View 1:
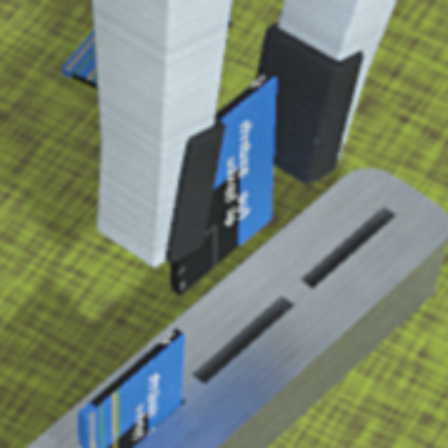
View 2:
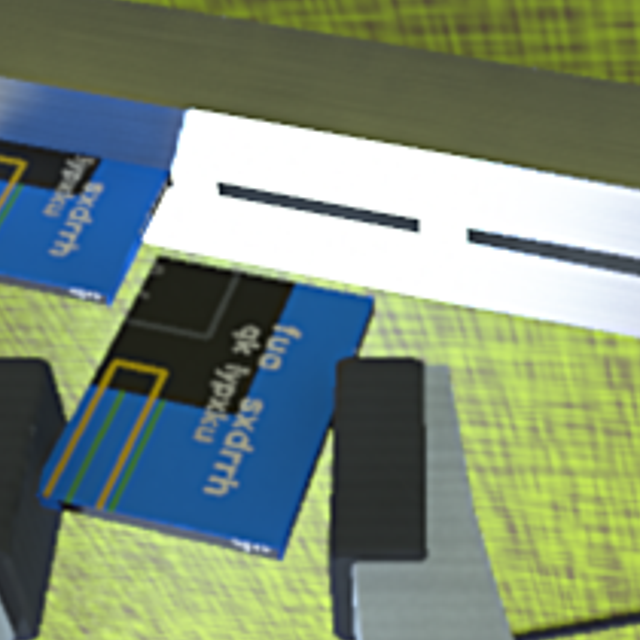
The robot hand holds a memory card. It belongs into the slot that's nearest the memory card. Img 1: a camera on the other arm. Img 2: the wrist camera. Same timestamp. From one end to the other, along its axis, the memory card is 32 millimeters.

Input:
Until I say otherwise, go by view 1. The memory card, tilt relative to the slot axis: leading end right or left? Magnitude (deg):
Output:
Right, 3 degrees

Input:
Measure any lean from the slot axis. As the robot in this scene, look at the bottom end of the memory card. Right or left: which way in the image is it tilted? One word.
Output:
right
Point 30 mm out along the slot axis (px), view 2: x=234, y=412
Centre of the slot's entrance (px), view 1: x=244, y=339

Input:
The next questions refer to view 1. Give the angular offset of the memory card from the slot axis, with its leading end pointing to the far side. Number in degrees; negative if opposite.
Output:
-2

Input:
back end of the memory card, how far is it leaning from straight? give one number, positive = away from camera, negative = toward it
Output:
+2°
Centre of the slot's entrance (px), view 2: x=317, y=207

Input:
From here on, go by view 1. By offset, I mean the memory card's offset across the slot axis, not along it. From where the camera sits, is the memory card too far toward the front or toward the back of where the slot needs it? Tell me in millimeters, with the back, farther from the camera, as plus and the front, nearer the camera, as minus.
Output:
+4.1 mm

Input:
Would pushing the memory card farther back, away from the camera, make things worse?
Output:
Yes
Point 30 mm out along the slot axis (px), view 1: x=255, y=226
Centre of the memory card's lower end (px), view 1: x=221, y=255
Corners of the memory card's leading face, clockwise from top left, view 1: x=171, y=291, x=261, y=214, x=270, y=220, x=180, y=297
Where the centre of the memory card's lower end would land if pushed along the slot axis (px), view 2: x=314, y=166

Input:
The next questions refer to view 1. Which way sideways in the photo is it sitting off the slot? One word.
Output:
left
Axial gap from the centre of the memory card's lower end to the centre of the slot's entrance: 17.5 mm
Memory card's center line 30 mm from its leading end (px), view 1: x=222, y=122
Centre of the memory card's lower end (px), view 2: x=266, y=281
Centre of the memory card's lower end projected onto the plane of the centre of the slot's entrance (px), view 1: x=216, y=318
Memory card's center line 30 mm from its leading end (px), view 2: x=163, y=509
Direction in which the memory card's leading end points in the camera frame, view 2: [0.25, -0.72, 0.64]

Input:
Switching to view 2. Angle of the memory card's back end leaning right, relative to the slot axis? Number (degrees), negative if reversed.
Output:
-1
